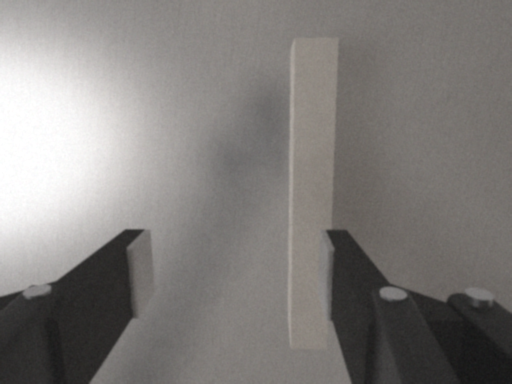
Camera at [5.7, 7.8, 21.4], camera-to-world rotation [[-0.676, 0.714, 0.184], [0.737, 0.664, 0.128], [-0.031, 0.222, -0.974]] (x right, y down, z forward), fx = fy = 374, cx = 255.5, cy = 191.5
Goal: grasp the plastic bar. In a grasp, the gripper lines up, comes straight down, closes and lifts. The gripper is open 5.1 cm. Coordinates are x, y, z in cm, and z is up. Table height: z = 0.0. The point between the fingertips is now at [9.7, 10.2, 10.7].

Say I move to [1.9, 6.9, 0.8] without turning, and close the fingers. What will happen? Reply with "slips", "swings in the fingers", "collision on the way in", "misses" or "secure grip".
secure grip

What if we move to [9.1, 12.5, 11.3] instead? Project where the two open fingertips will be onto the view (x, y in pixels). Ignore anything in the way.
[220, 305] and [393, 306]

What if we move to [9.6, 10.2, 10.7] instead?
[156, 257] and [322, 258]
